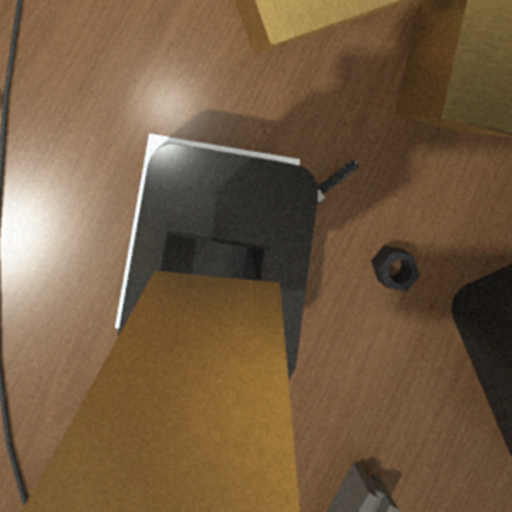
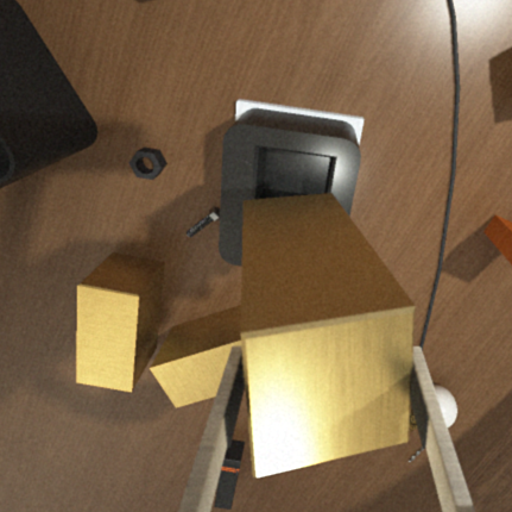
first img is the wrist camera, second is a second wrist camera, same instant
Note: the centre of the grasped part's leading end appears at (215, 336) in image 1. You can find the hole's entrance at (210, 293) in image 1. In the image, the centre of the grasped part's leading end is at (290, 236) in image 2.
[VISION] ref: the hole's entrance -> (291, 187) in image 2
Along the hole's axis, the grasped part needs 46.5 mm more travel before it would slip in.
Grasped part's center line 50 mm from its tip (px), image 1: (189, 478)
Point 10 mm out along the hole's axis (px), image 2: (289, 195)
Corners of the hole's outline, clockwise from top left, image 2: (258, 148), (333, 159), (322, 223), (253, 214)
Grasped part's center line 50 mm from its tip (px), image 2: (307, 300)
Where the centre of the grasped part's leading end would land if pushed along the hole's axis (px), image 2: (298, 192)
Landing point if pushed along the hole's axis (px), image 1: (201, 286)

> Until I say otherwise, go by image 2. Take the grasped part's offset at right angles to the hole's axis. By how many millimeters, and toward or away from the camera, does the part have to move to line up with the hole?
2.1 mm toward the camera.

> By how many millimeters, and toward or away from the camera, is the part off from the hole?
2.1 mm away from the camera.

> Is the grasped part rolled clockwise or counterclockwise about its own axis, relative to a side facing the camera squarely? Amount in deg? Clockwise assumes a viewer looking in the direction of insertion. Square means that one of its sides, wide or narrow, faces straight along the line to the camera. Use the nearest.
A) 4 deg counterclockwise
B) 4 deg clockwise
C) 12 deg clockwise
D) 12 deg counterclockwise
C

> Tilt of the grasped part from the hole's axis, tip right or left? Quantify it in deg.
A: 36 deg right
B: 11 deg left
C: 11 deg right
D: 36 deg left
B

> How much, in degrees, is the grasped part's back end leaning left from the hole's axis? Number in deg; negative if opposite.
-11

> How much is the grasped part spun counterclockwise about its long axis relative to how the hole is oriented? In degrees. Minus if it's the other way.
+8

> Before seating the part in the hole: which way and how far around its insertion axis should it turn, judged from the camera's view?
clockwise 8°

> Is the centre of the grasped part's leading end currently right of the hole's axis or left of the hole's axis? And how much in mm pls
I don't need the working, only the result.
Right, 4.5 mm

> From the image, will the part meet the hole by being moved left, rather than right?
Yes

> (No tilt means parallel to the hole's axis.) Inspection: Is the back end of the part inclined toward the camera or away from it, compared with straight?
The back end is inclined 11° toward the camera.

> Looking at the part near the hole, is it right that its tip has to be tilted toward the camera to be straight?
Yes

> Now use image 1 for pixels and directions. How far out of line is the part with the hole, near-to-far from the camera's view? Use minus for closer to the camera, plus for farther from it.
-4.0 mm
